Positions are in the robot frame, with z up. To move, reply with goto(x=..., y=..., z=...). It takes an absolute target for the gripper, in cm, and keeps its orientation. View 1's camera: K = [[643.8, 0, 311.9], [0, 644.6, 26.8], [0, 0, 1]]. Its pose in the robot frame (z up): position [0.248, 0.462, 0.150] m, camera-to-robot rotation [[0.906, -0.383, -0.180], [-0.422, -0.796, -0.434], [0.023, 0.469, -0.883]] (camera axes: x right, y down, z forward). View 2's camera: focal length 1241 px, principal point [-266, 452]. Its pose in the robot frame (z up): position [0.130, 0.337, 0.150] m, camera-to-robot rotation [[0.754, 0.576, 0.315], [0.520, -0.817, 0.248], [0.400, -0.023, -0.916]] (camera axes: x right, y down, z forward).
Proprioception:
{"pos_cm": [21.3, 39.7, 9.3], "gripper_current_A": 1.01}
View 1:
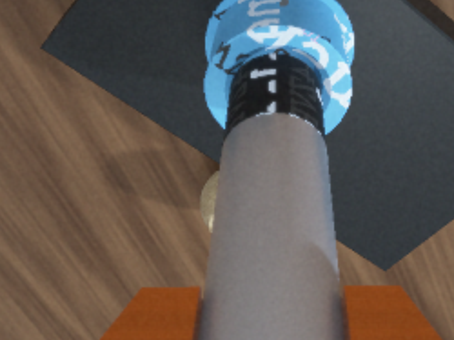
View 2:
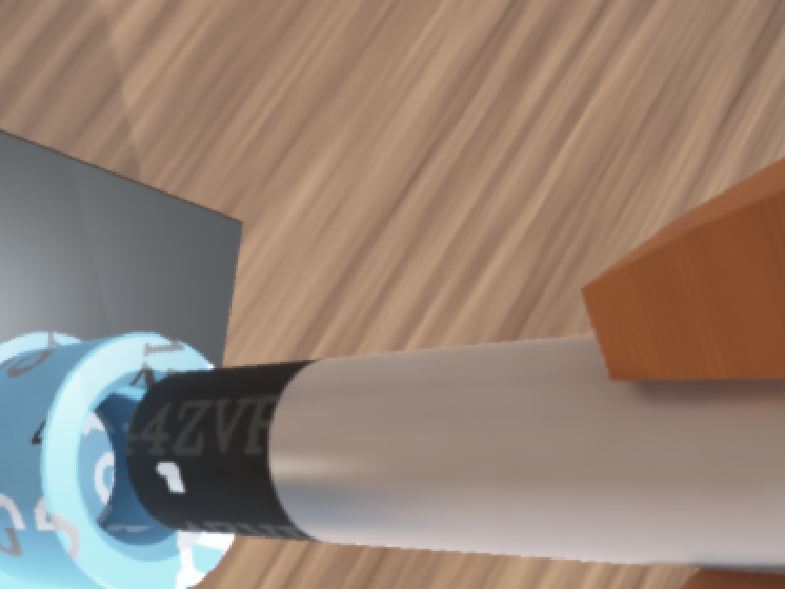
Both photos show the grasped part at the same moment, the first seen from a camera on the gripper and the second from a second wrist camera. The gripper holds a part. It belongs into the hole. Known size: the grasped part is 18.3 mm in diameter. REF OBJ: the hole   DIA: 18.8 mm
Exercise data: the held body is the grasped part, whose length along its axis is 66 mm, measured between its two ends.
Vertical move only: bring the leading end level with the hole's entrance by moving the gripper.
goto(x=21.3, y=39.7, z=8.9)
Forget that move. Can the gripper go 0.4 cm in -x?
goto(x=20.9, y=39.7, z=9.3)
